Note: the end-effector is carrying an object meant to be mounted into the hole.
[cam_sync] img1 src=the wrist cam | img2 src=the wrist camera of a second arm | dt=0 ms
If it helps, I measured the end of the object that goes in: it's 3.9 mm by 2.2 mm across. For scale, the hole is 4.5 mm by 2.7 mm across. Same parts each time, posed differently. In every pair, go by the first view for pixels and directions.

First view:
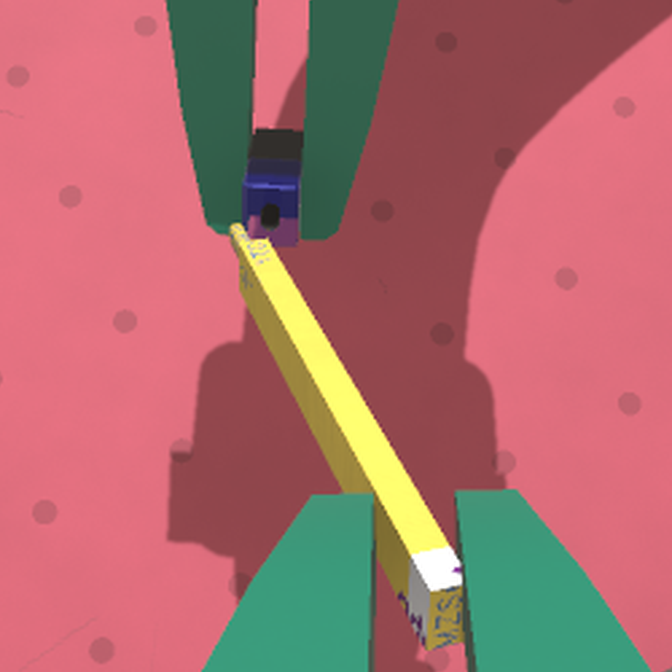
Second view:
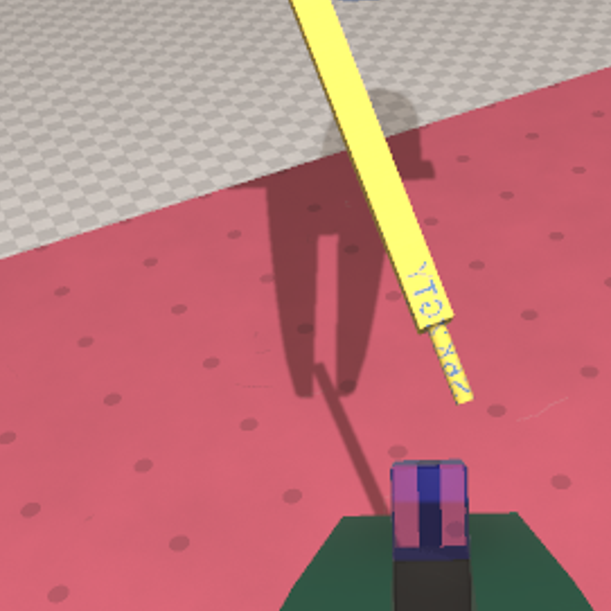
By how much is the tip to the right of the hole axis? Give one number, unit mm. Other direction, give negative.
-5

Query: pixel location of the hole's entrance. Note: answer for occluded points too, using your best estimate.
(270, 217)

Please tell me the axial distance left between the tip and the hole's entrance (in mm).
7 mm

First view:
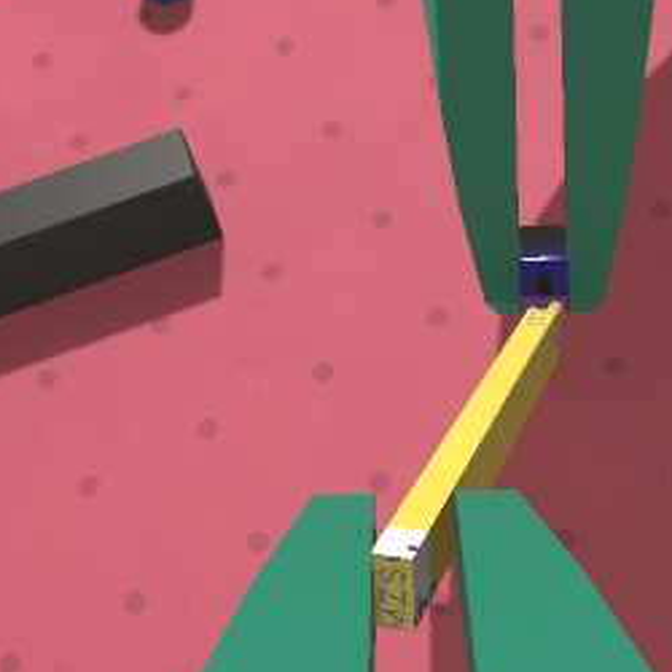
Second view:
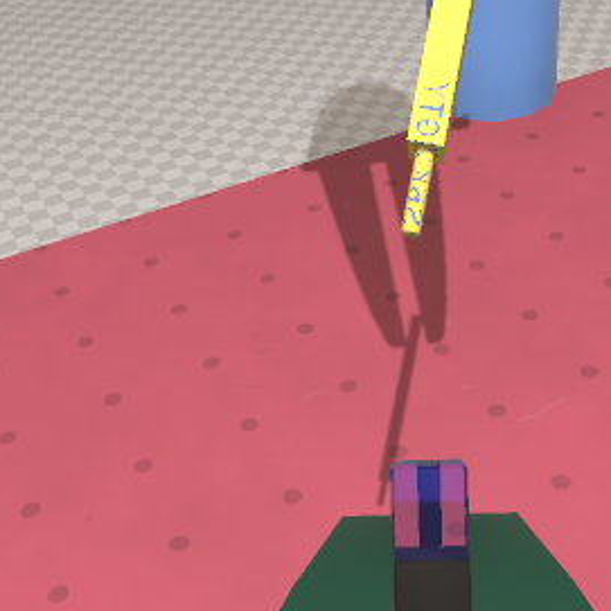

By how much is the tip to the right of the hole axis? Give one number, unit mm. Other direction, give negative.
+2

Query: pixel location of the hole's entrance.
(544, 286)

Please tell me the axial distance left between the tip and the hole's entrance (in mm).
26 mm
